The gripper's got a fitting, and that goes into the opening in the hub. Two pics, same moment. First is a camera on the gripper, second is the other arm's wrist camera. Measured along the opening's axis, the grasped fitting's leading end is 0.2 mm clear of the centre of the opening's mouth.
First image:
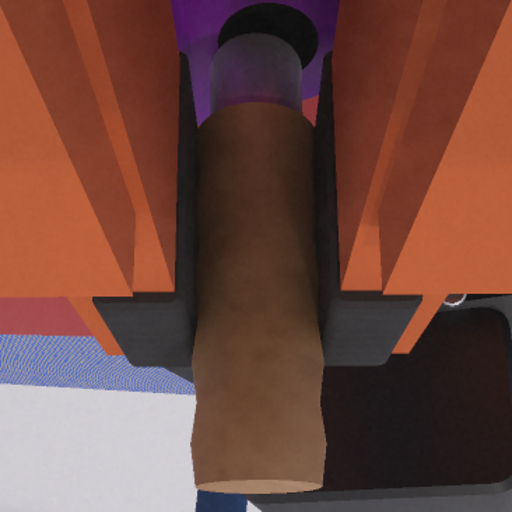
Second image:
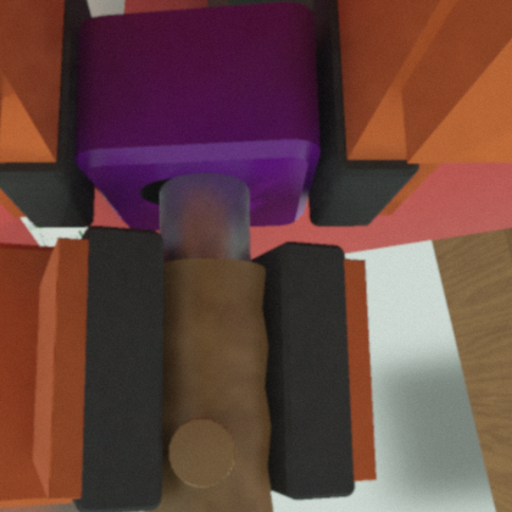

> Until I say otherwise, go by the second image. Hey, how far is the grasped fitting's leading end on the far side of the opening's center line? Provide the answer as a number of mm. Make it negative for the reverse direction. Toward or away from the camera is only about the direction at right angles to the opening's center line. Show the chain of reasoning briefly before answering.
The second image: leading end at x=204, y=188, opening at x=185, y=194
The first image: leading end at x=256, y=66, opening at x=268, y=44
Let g be the gap along the axis, d the offset away from the second image's camera, and s the offset to the right in the second image
s ≈ 2.1 mm
In the second image it looks -0.6 mm out along the axis: 0.95 g + 0.33 d - 0.01 s = -0.6
In the first image it looks 2.1 mm out along the axis: 0.74 g - 0.64 d + 0.2 s = 2.1
Solving: g = 0.2 mm, d = -2.4 mm
=> -2.4
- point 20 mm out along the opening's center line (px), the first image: x=270, y=214
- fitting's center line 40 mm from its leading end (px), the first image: x=258, y=420
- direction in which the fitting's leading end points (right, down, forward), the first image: [-0.01, -0.98, 0.21]
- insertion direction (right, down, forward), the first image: [-0.01, -0.97, 0.23]
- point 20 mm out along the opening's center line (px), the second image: x=186, y=367
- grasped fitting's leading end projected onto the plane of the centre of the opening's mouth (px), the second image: x=204, y=187
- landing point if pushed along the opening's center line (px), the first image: x=256, y=64
